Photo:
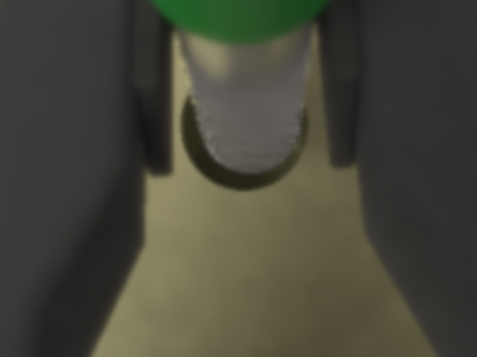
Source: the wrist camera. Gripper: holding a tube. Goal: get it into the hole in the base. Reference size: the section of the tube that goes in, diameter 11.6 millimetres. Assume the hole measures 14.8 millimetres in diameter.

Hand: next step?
It's lined up and straight, so slide it straight in.
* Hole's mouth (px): (244, 123)
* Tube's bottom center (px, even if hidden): (250, 122)
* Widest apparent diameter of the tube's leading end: 93 px
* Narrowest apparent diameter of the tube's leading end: 90 px
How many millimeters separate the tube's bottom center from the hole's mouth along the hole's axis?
Can't tell exactly when looking along the axis: probably 0 to 9 mm. A side view would help.
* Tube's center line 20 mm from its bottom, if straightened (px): (248, 85)
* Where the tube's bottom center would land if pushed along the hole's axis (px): (250, 122)
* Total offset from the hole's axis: 0.7 mm
